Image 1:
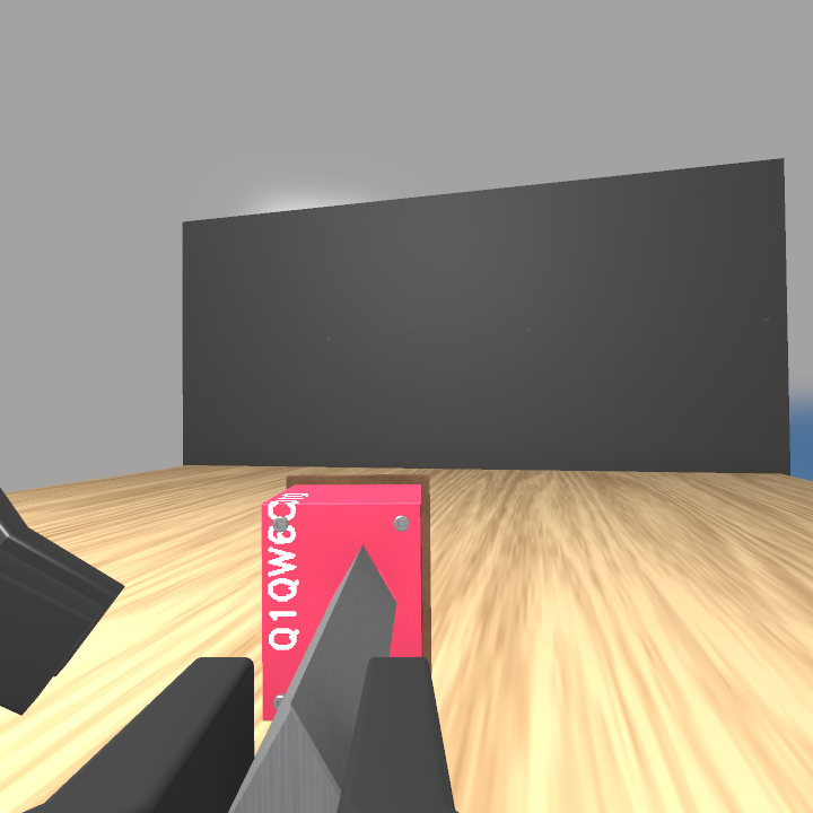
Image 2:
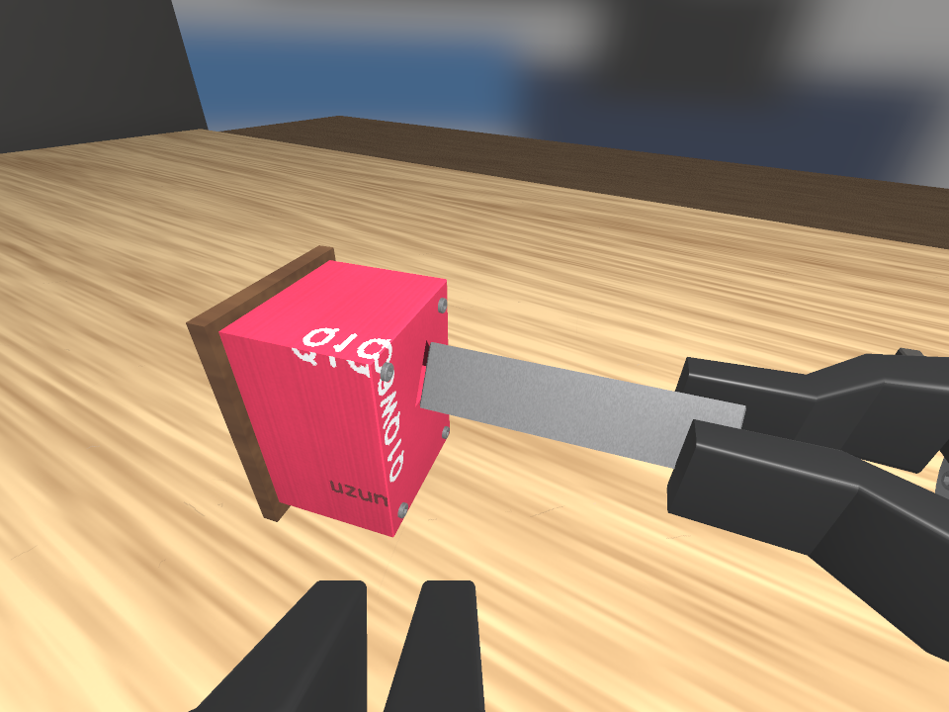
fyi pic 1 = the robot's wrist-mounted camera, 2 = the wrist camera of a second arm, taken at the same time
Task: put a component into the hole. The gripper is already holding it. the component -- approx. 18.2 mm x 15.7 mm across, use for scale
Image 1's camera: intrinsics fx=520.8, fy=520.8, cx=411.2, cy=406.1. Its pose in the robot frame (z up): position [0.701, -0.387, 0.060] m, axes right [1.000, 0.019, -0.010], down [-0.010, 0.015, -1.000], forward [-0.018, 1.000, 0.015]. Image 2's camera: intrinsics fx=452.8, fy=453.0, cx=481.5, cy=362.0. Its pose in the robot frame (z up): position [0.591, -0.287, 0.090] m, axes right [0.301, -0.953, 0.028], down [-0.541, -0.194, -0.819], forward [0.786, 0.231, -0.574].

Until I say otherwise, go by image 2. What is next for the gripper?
It's lined up and straight, so guide it straight in.
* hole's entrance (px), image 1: (363, 581)
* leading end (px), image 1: (363, 582)
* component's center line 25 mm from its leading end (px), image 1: (350, 619)
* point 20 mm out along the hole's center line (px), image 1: (354, 608)
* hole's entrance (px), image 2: (428, 372)
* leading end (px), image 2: (431, 373)
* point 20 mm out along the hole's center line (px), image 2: (496, 386)
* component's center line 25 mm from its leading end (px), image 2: (517, 392)
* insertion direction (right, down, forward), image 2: [-0.95, -0.19, 0.23]
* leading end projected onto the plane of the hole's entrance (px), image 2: (428, 372)
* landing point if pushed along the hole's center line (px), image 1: (363, 581)

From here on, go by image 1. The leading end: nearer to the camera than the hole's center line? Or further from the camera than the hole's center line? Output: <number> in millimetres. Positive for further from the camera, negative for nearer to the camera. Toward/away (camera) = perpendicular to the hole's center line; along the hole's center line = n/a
+0.1
